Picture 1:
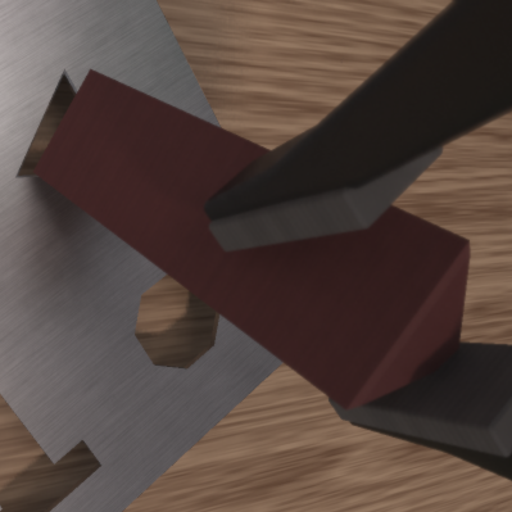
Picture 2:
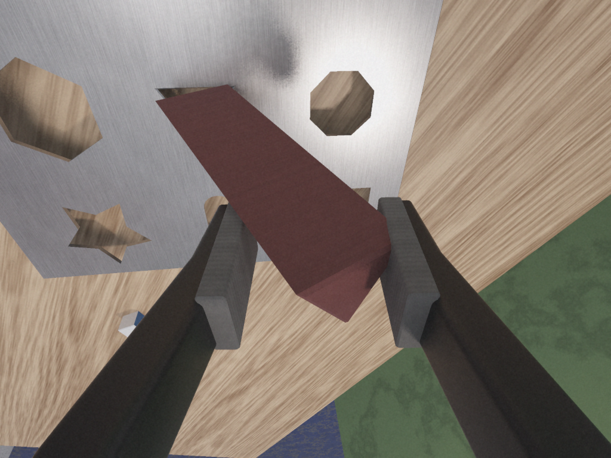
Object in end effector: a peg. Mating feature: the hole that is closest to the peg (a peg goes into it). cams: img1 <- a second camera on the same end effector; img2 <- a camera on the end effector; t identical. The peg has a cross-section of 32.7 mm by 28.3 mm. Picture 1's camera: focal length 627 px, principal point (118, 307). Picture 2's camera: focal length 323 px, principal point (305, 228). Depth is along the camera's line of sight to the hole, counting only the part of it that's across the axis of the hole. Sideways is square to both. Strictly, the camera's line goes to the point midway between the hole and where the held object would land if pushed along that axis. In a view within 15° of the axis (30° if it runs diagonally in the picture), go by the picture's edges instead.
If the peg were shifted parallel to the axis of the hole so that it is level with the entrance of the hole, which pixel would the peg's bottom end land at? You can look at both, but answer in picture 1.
(74, 137)

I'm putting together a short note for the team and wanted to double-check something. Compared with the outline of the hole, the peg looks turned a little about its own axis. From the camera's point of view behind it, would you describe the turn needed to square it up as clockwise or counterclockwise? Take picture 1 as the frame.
Clockwise

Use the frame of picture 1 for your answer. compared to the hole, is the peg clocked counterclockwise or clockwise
counterclockwise

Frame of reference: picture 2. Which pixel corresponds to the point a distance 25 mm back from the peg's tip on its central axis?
(217, 134)

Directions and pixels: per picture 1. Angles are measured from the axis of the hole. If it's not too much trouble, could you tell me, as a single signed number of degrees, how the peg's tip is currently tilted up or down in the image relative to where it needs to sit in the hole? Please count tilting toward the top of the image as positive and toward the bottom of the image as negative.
+26°

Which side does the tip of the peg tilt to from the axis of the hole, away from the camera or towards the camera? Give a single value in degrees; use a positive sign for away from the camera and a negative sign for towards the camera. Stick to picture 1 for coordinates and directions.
-1

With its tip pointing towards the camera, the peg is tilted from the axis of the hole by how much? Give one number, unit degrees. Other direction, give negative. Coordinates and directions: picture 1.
+1

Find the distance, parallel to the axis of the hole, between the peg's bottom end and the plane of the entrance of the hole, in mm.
7 mm

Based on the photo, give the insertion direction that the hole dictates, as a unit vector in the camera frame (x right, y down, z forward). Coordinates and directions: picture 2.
[-0.12, -0.64, 0.76]

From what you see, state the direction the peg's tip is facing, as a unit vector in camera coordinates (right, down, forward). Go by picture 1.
[-0.55, -0.49, 0.68]

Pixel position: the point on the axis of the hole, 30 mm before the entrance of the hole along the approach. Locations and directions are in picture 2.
(190, 135)

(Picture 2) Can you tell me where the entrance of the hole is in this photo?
(199, 109)

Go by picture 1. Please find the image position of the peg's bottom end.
(82, 134)

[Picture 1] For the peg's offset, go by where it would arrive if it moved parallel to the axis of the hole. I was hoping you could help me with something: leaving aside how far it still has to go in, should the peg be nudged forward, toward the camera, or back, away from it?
forward

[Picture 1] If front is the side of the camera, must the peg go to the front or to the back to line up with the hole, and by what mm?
To the front, 2 mm.

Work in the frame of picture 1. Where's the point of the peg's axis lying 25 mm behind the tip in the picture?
(130, 163)

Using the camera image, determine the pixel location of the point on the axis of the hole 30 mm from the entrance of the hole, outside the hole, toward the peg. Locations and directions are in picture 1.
(111, 125)

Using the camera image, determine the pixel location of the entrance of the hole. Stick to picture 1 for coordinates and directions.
(70, 140)

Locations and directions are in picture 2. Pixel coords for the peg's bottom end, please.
(197, 111)

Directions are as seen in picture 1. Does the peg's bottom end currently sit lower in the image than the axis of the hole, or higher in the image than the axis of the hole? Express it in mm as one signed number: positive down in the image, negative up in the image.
0

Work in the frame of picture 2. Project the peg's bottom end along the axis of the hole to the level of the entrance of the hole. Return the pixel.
(199, 106)

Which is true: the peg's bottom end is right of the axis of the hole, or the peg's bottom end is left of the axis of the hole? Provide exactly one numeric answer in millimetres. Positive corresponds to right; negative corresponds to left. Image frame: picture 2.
-1

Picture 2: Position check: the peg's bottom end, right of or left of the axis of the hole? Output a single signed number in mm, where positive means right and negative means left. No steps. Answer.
-1
